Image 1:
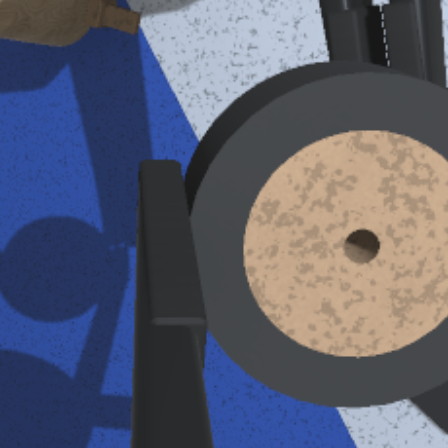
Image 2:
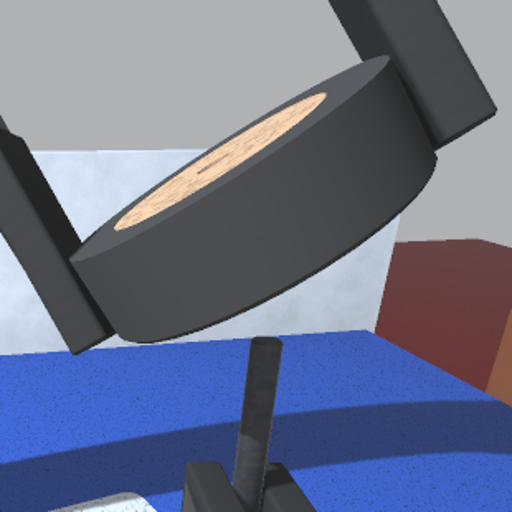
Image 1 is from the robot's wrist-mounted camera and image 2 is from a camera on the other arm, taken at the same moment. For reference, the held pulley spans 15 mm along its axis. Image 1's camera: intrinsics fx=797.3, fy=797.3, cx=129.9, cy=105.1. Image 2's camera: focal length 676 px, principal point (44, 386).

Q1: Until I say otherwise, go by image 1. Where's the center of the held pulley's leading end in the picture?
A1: (332, 214)
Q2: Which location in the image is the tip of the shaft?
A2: (345, 188)
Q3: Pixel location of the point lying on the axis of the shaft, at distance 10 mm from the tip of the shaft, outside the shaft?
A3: (325, 204)
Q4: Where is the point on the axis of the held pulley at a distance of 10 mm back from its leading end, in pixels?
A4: (351, 235)
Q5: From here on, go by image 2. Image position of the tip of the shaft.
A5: (267, 339)
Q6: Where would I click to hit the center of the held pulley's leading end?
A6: (261, 250)
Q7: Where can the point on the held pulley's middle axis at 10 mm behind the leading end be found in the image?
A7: (229, 192)
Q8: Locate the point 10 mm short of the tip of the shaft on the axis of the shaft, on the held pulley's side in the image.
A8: (275, 276)
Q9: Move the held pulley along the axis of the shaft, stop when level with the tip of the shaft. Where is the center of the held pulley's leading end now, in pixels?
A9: (250, 338)
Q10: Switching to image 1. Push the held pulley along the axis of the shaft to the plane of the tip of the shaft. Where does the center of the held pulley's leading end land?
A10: (359, 190)
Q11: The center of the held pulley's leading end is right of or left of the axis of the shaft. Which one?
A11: Right
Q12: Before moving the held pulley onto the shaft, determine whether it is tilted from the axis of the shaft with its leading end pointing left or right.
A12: Left
